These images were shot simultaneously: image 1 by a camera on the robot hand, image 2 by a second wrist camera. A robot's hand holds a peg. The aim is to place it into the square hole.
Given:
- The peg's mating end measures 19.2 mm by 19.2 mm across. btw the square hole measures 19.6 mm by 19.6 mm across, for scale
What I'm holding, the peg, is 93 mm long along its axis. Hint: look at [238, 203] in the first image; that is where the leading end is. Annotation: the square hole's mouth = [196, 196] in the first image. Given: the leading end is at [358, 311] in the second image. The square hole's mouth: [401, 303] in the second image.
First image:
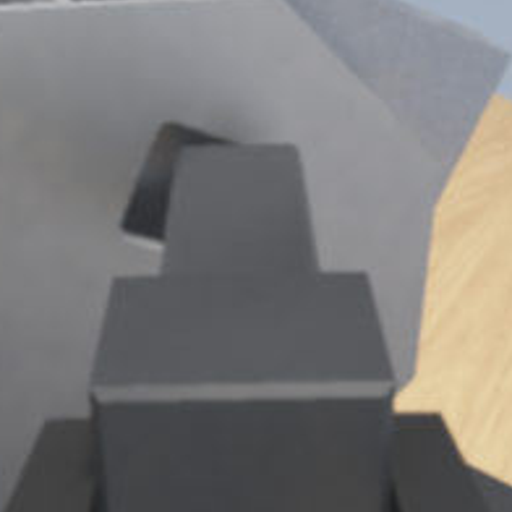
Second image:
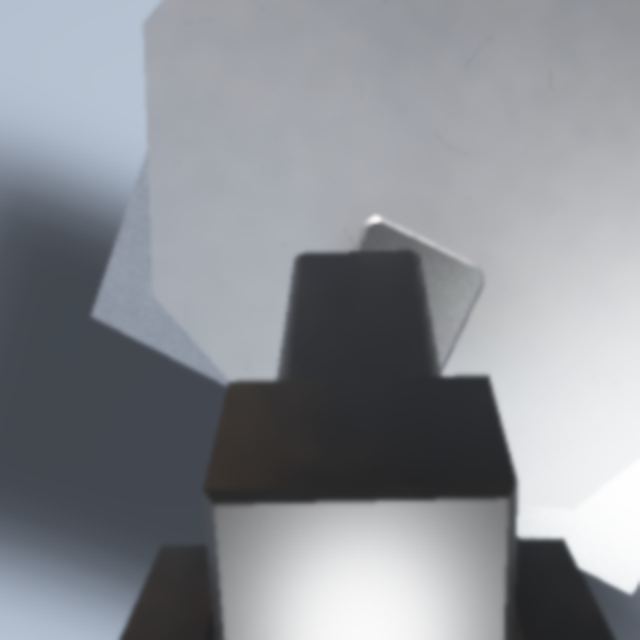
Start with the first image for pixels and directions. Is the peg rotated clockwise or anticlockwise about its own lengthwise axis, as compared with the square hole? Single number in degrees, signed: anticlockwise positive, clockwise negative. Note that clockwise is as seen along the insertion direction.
+24

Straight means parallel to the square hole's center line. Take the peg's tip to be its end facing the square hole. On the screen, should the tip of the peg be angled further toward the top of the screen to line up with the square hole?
Yes

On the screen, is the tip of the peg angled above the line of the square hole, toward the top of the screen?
No

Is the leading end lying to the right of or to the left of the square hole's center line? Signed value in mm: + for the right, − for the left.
+5.4

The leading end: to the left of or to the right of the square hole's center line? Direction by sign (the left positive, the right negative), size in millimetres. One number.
-5.4

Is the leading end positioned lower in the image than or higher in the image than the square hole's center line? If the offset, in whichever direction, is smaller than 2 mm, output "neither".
neither

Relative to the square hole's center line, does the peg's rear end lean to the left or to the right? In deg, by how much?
Left, 15°

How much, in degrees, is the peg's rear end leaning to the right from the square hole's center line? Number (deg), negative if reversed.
-15
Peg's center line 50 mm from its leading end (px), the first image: [241, 332]
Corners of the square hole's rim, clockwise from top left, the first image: [163, 121], [274, 158], [226, 265], [118, 234]
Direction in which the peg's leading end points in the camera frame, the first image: [0.01, -0.46, 0.89]
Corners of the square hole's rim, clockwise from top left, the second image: [370, 216], [485, 273], [431, 386], [322, 330]
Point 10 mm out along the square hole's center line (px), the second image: [386, 315]
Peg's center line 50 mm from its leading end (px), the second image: [360, 439]
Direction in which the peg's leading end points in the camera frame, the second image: [0.01, -0.46, 0.89]
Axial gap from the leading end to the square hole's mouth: 5.7 mm
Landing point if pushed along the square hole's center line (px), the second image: [367, 305]
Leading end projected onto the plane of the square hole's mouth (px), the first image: [229, 189]

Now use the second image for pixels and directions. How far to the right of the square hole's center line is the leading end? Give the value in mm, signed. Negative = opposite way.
-5.4

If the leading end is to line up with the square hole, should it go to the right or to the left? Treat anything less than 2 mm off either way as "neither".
Right
